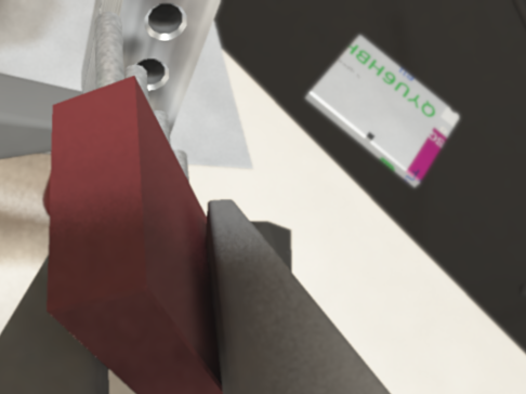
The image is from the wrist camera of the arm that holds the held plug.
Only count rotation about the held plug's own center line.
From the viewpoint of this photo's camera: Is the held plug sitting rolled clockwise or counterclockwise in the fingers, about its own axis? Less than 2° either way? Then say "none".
Counterclockwise
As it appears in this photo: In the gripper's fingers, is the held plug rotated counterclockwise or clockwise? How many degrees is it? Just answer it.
19° counterclockwise
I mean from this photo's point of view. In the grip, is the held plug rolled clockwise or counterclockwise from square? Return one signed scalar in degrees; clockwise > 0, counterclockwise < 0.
-19
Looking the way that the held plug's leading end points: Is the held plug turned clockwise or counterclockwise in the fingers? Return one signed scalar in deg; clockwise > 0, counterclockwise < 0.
-19
